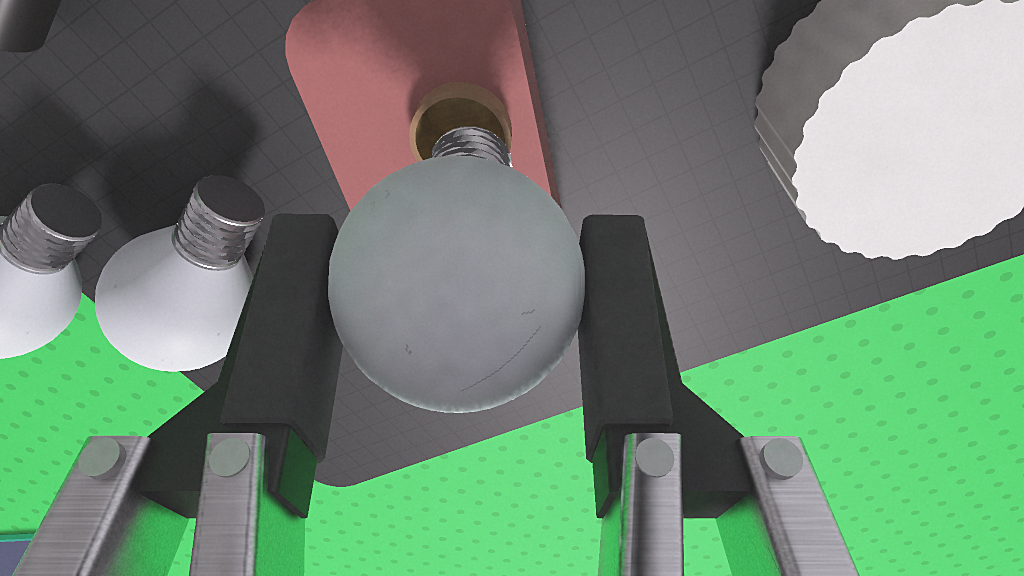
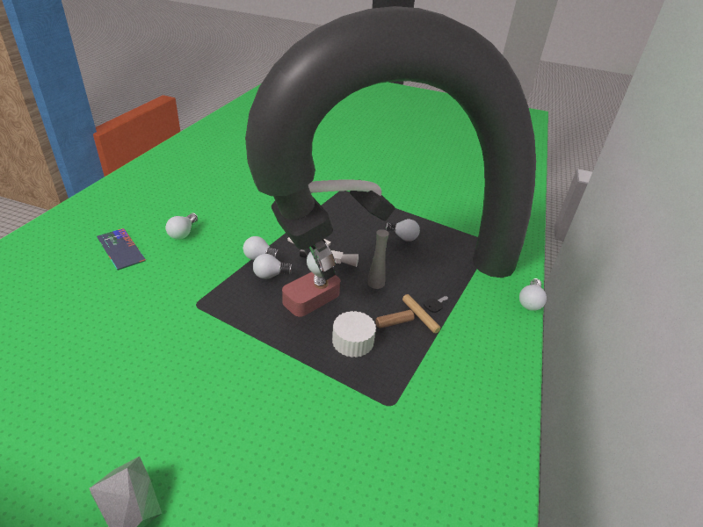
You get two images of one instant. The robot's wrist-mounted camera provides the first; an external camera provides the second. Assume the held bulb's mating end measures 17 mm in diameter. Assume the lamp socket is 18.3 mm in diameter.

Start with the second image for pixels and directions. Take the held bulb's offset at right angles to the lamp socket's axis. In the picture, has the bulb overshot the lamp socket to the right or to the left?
It has overshot to the left.
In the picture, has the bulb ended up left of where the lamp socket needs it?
Yes
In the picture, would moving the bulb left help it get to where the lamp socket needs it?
No
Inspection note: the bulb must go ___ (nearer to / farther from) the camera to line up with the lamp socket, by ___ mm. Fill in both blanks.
Farther from, 4 mm
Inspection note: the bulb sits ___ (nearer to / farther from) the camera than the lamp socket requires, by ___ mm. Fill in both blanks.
Nearer to, 4 mm
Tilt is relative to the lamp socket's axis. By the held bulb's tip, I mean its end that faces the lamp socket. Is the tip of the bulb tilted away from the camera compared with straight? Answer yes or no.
yes
